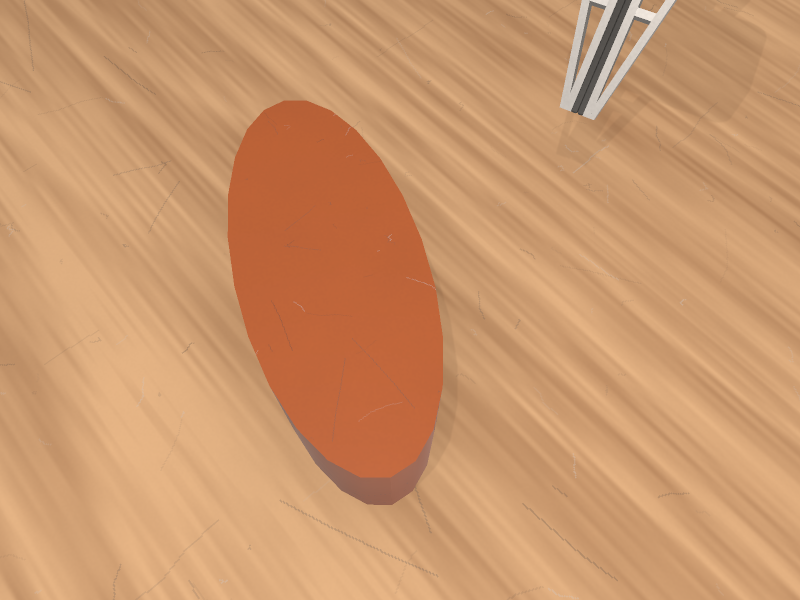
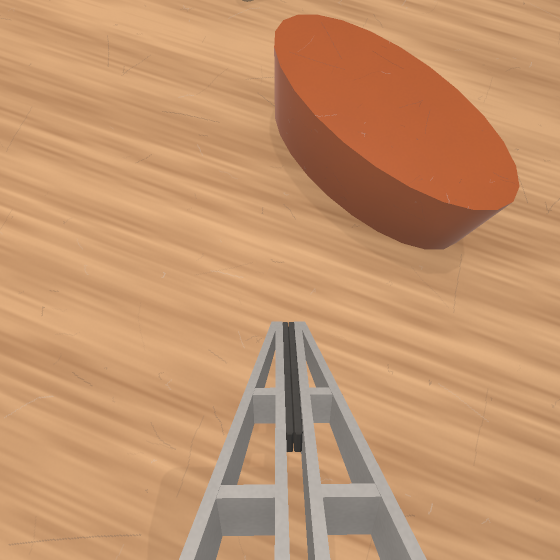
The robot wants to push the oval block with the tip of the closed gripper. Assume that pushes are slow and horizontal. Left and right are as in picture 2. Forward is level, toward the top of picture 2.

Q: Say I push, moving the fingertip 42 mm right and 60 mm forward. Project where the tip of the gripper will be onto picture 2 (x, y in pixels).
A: (404, 163)

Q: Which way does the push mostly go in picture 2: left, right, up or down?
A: up

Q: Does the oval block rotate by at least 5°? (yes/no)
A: yes
